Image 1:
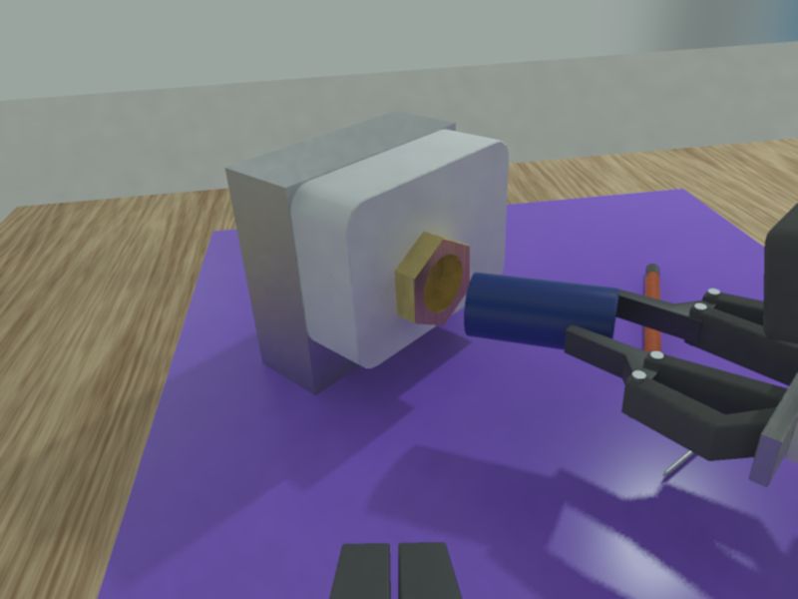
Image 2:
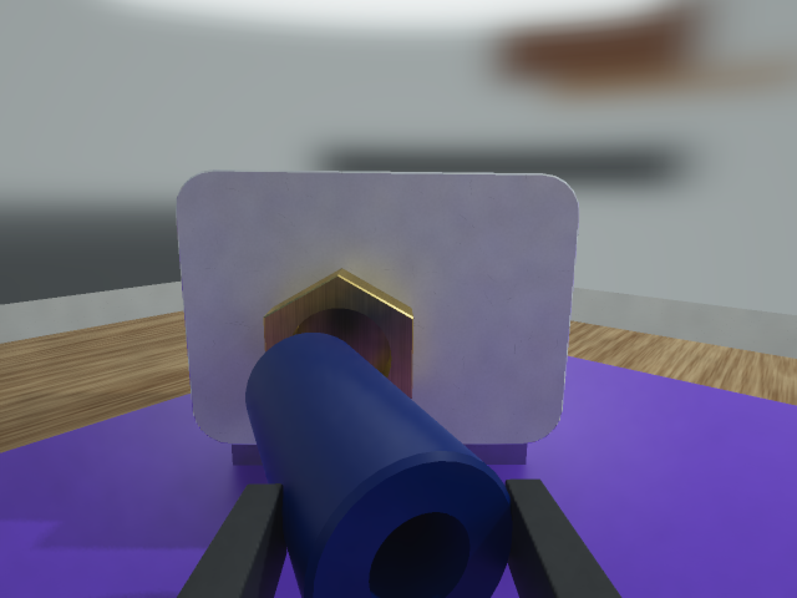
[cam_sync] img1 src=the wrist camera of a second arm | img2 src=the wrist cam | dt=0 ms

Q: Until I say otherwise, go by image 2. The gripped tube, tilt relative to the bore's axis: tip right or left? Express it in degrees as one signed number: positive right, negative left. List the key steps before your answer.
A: Tip at (308, 391)
50 mm back along its center line: (384, 507)
If it were straight, that would be at (253, 531)
The difference has a component of 118.1 px right
At about 6.8 px/mm, that's 118.1 / 6.8 = 17.4 mm
Its tail end leans asin(17.4 / 50) = 20° that way, so its tip points left
Answer: -20
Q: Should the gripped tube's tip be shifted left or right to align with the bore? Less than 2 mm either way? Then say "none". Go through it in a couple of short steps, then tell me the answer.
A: Tip at (308, 391), bore at (339, 358)
Gap along the axis ≈ 21.1 mm
Pushed straight in, it lands at (320, 362)
Its miss has a component of 16.7 px left
Scale that way ≈ 3.5 px/mm
Offset = 16.7 / 3.5 = 4.8 mm
Answer: right
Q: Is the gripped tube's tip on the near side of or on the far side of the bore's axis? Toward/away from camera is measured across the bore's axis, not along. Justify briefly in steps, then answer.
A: Image 2: tip at (308, 391), bore at (339, 358)
Image 1: tip at (472, 304), bore at (443, 283)
Let g be the gap along the axis, d the offset away from image 2's camera, and s the offset to the right in image 2
s ≈ -4.8 mm
In image 2 it looks 9.6 mm out along the axis: 0.34 g + 0.94 d + 0.05 s = 9.6
In image 1 it looks 15.6 mm out along the axis: 0.84 g + 0.16 d + 0.53 s = 15.6
Solving: g = 21.1 mm, d = 2.9 mm
Answer: far side
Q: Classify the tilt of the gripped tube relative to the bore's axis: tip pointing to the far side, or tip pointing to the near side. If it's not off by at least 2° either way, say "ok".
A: far side
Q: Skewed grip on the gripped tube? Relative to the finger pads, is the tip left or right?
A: left
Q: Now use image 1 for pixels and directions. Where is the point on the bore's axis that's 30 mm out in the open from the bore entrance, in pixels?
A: (495, 303)
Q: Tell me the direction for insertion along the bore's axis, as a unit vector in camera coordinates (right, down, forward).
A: [-0.74, -0.32, 0.60]
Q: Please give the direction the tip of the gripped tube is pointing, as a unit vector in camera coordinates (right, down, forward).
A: [-0.94, -0.12, 0.33]
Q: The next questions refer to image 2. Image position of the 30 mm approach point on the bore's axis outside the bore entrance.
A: (326, 402)
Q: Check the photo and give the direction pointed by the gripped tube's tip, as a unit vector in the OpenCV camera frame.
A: [-0.40, -0.18, 0.90]
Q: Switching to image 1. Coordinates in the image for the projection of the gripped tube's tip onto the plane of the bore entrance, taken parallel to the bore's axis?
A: (436, 290)
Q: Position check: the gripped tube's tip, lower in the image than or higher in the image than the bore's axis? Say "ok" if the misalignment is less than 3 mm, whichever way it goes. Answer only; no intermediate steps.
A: lower
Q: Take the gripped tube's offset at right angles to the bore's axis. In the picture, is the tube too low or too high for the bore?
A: It's too low in the picture.
